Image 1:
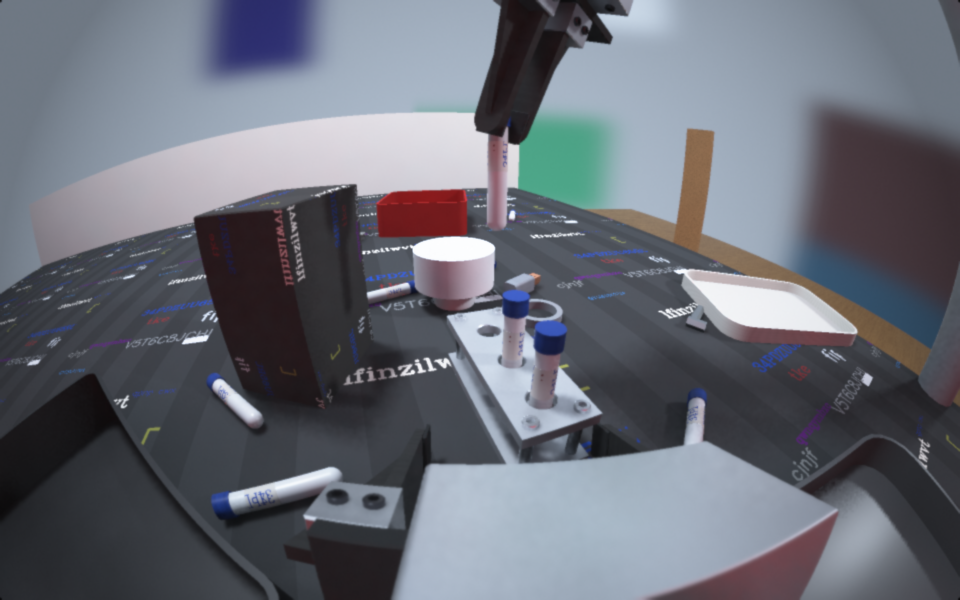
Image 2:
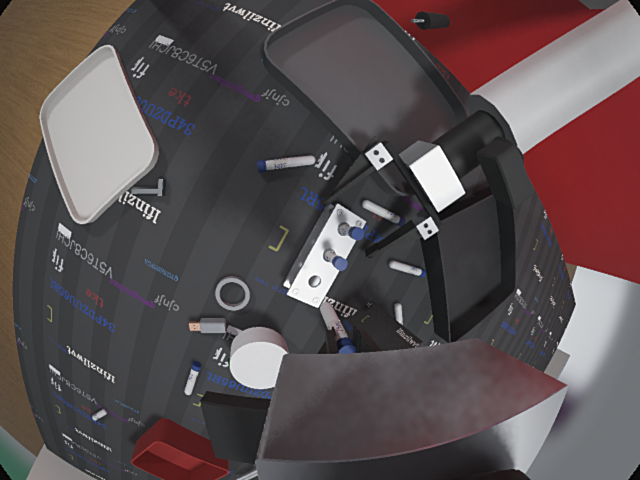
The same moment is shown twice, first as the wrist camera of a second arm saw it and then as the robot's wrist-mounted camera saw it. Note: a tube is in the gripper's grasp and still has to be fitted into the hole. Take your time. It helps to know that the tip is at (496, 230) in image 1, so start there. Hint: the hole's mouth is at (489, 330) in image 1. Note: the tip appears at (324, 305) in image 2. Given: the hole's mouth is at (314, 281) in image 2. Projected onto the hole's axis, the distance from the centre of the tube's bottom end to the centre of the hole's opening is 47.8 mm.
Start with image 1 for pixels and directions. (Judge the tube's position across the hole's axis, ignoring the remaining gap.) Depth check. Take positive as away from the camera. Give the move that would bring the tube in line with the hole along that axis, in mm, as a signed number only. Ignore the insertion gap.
-4.7
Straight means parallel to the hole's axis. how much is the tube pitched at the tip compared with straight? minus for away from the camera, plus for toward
+6°
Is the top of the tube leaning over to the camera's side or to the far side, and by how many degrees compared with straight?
To the far side, 6 degrees.
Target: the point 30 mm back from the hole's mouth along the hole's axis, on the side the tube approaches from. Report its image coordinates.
(490, 272)
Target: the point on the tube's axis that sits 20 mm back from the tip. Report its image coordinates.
(497, 185)
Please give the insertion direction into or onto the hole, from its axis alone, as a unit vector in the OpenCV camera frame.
[-0.01, 0.90, 0.43]
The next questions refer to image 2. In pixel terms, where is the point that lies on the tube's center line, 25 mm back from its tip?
(333, 324)
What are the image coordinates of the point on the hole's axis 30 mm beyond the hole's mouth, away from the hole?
(324, 294)
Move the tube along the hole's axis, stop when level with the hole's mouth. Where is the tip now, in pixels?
(309, 283)
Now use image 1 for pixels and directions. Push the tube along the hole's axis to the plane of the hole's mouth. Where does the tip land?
(493, 325)
